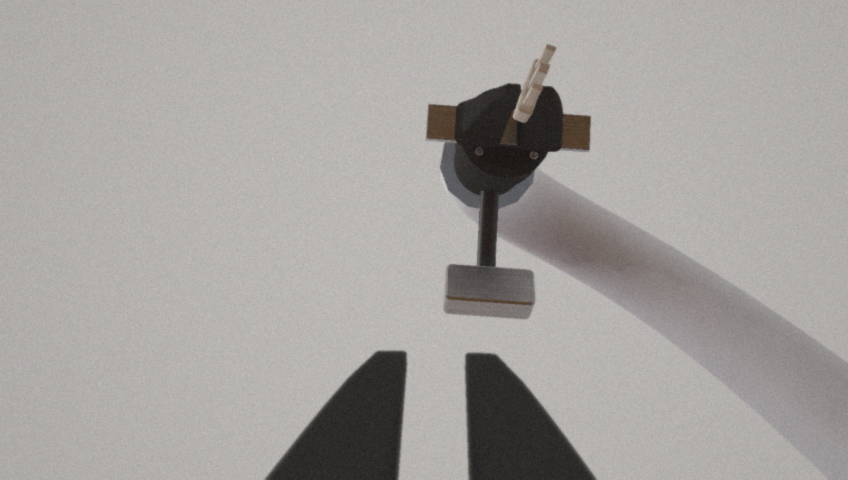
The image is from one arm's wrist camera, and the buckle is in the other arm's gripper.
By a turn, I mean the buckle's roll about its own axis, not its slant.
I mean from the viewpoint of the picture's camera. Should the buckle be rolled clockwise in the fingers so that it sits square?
No
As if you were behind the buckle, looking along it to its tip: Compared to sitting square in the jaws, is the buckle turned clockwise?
No
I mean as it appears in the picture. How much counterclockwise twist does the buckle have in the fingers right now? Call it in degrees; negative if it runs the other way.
-16
